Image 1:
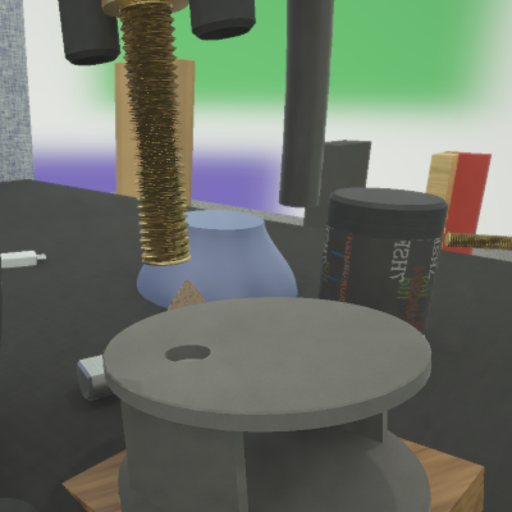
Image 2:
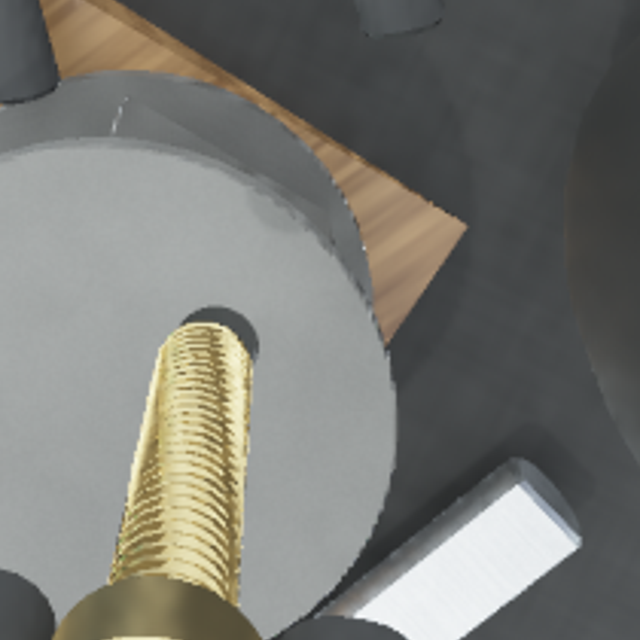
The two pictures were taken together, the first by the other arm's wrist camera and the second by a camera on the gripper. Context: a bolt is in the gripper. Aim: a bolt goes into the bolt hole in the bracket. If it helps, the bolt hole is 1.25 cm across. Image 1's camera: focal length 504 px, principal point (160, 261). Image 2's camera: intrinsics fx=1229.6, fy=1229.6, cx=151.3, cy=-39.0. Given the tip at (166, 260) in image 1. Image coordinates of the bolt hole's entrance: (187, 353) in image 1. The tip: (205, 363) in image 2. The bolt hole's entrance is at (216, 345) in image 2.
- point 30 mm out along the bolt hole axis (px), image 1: (177, 243)
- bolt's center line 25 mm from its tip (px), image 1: (157, 153)
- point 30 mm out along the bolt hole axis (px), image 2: (208, 460)
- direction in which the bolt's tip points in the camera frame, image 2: [0.11, -0.14, 0.98]
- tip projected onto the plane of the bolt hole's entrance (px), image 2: (212, 270)
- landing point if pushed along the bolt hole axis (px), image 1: (177, 370)
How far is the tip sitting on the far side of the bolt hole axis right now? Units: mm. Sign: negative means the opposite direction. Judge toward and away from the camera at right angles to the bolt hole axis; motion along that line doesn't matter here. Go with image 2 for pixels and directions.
-11.8
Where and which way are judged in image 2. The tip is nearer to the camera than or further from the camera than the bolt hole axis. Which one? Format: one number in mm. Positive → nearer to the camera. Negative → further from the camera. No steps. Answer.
11.8
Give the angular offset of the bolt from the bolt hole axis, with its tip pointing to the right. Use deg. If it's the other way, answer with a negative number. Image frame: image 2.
1
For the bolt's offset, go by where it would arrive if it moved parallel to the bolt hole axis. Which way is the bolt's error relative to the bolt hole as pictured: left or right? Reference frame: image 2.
Left
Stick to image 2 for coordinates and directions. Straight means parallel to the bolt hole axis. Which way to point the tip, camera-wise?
Toward the camera.
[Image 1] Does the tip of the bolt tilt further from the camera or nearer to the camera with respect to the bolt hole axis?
further
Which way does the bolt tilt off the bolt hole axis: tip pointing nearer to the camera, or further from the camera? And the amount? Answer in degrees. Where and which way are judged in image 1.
2 degrees further
